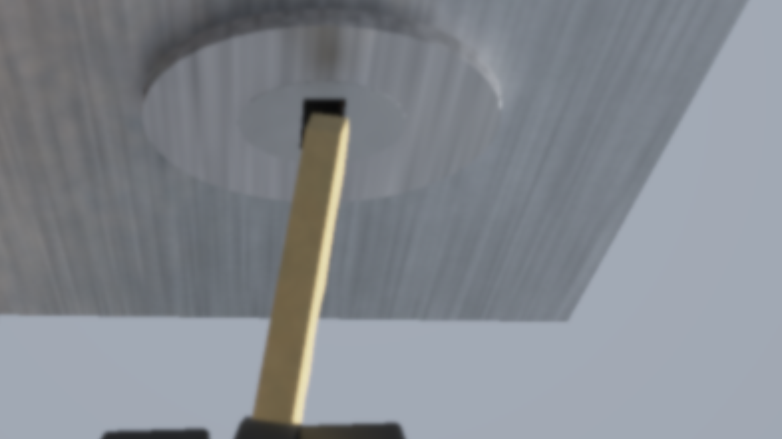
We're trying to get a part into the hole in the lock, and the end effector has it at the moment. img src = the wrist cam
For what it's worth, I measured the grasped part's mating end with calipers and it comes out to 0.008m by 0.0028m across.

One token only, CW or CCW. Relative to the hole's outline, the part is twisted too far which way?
CCW
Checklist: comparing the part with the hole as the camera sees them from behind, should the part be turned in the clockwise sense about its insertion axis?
Yes
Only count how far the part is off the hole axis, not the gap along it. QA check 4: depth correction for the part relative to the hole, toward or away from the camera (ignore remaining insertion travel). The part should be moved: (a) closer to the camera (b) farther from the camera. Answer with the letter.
b
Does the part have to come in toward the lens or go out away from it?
out
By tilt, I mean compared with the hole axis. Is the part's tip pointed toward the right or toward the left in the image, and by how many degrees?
Toward the right, 8.9°
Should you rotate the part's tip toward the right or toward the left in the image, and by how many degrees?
Toward the left, 8.9°
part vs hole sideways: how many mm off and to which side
0.7 mm, right
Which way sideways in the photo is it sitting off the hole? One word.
right
